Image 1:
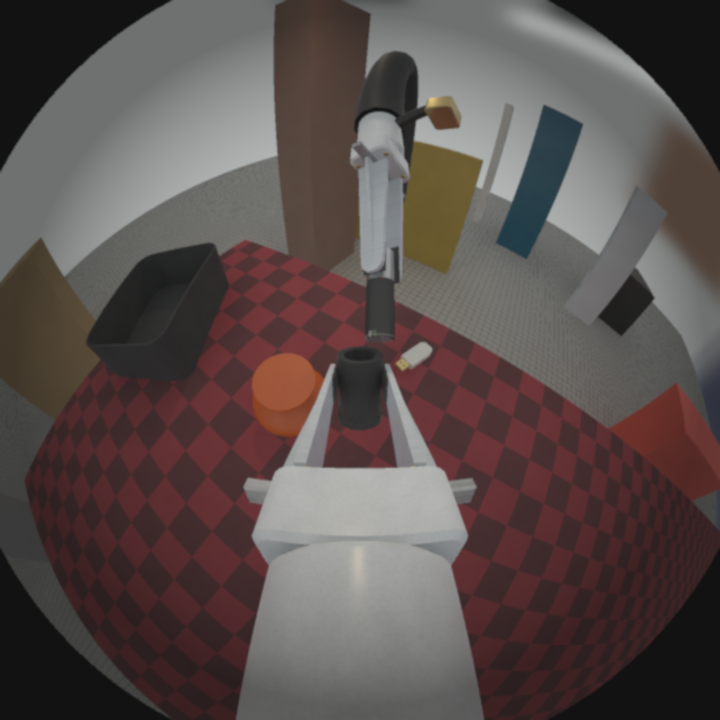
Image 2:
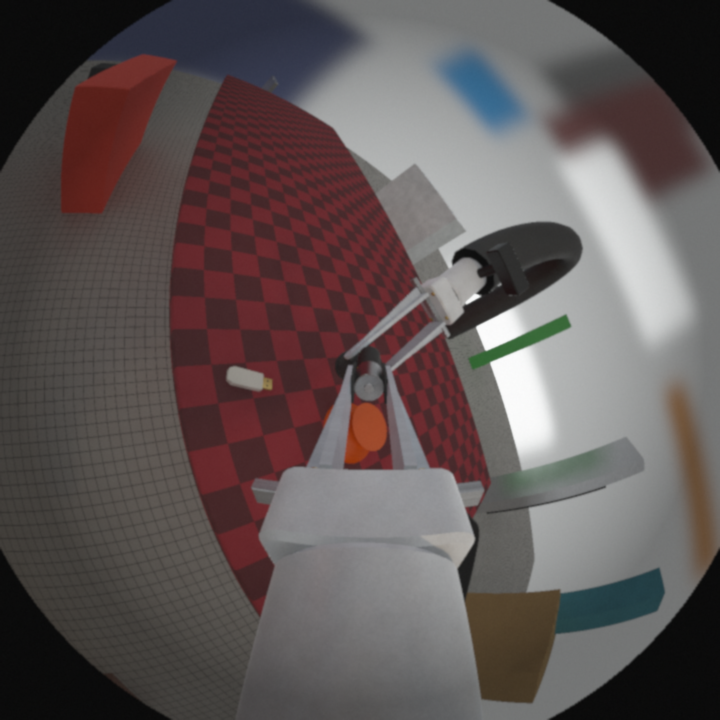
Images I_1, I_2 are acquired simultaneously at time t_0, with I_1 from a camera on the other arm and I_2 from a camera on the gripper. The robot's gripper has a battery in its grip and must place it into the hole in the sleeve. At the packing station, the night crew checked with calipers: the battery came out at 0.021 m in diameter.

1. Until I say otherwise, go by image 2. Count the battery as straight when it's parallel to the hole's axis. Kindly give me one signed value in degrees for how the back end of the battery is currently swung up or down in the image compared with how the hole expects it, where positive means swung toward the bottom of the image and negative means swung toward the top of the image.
+20°
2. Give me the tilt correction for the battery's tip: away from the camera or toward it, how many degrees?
Toward the camera, 25°
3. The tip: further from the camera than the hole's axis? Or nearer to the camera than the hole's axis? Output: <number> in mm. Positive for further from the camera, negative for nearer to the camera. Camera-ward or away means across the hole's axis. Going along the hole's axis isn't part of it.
-7
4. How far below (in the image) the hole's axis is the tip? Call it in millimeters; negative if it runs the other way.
-12
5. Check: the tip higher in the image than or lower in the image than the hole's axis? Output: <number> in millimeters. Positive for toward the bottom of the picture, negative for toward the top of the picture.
-12
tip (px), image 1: (379, 339)
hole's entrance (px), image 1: (359, 353)
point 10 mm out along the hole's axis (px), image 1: (359, 340)
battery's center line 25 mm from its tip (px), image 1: (380, 306)
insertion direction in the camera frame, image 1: [0.00, 0.92, 0.39]
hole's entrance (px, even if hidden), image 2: (369, 368)
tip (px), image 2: (369, 356)
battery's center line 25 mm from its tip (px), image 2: (369, 365)
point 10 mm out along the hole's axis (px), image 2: (373, 369)
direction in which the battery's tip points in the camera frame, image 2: [0.04, -0.33, 0.94]
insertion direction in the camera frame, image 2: [-0.41, -0.03, 0.91]
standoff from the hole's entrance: 12 mm
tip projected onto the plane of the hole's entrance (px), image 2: (364, 356)
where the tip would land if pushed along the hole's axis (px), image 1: (379, 355)
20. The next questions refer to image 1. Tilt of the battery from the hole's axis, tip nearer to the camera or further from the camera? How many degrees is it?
nearer, 31°
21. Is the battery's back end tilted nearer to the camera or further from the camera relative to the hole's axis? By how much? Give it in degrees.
further, 31°
